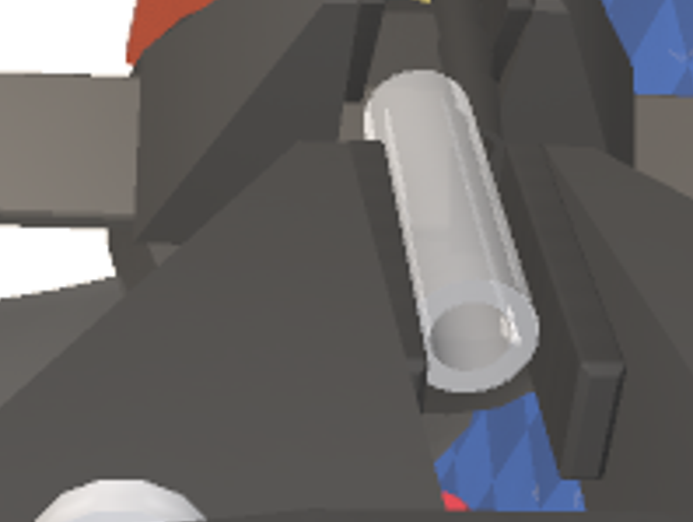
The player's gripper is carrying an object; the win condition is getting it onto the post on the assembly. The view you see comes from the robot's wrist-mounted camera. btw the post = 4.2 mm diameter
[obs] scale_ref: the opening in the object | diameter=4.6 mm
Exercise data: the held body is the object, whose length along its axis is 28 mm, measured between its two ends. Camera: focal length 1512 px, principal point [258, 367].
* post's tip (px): [480, 148]
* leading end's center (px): [416, 118]
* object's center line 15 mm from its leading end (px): [442, 223]
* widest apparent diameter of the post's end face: 46 px
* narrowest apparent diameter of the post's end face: 37 px
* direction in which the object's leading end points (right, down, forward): [-0.02, -0.58, 0.82]
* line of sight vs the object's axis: 27°
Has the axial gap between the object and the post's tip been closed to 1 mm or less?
yes
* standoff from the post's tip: 0.9 mm
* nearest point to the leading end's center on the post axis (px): [481, 155]
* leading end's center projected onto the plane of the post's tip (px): [416, 111]
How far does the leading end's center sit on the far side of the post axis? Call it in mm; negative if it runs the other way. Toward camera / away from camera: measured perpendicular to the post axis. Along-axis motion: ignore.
-4.1
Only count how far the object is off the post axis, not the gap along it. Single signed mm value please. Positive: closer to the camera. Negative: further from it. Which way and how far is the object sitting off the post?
4.1
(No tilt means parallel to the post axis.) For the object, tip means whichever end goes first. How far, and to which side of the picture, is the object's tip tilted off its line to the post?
4° to the left
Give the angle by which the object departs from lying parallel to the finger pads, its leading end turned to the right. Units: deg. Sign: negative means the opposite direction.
0
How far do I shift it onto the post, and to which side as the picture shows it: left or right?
4.2 mm to the right
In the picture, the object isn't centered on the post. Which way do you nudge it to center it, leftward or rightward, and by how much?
Rightward, 4.2 mm
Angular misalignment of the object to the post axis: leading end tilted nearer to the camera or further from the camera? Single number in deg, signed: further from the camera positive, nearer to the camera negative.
+8
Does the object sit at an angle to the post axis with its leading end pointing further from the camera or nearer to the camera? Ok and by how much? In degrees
8° further
